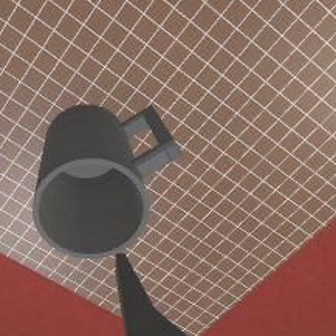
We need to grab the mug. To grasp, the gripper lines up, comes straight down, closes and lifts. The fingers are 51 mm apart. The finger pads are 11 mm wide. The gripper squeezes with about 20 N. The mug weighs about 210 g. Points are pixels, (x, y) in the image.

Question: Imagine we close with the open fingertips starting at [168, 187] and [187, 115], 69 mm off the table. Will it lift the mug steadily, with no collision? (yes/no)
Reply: no
